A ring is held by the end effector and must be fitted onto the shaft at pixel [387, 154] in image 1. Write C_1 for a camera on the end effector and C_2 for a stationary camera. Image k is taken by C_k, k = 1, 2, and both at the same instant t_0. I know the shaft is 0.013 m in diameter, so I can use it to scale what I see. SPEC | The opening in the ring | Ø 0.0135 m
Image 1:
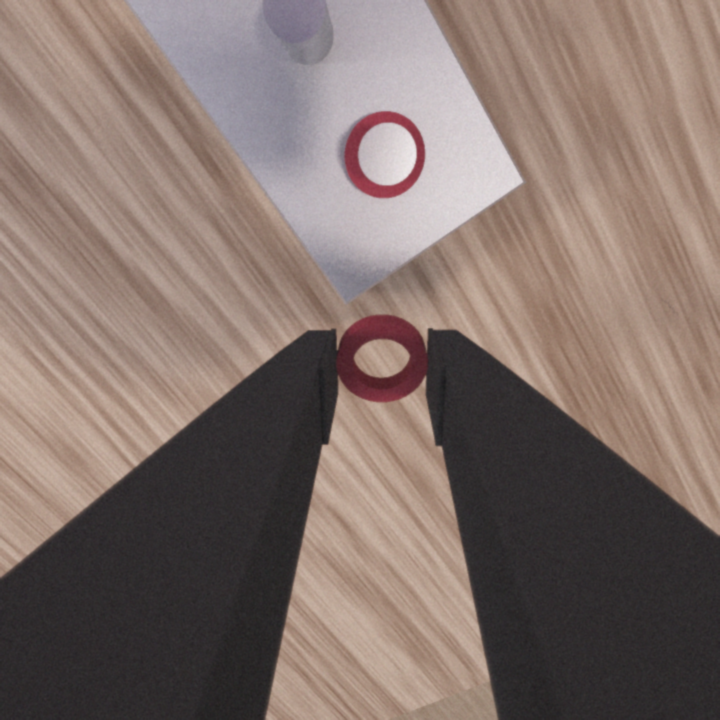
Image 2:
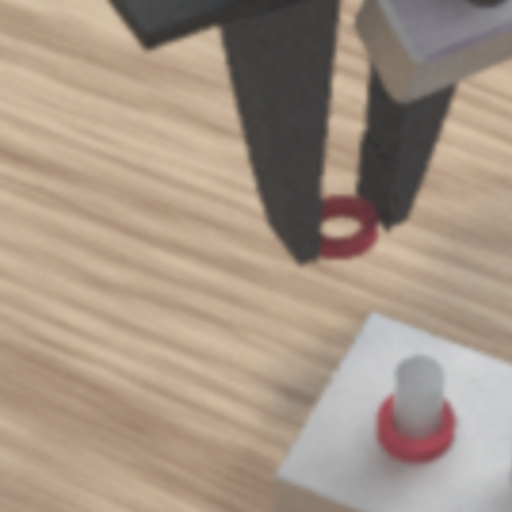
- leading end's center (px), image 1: (381, 353)
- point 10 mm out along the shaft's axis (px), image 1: (388, 153)
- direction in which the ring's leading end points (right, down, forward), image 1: [0.03, -0.50, 0.86]
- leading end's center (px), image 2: (339, 235)
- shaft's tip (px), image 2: (420, 375)
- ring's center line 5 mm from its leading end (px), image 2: (339, 220)
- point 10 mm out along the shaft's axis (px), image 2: (422, 350)
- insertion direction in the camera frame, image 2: [-0.06, 0.79, 0.61]
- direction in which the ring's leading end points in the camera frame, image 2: [0.01, 0.86, 0.51]
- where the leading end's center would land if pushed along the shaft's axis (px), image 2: (338, 260)
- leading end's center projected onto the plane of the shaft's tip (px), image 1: (380, 339)

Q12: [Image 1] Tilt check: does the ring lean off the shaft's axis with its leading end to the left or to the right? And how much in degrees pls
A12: 0.1° right

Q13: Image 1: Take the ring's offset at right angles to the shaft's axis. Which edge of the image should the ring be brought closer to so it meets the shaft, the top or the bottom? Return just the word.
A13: top

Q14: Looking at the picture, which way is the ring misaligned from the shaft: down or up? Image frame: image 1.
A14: Down

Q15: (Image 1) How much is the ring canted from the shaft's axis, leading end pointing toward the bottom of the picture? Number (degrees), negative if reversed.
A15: -8.3

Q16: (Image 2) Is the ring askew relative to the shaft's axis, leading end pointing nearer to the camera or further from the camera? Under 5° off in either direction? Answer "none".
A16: nearer

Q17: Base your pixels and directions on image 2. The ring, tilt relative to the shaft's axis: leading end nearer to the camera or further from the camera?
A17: nearer
